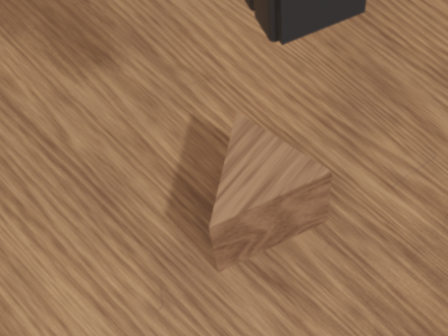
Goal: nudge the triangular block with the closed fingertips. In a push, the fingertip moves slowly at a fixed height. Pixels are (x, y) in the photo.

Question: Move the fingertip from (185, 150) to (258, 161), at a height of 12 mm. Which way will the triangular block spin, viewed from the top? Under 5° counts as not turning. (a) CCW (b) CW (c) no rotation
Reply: b
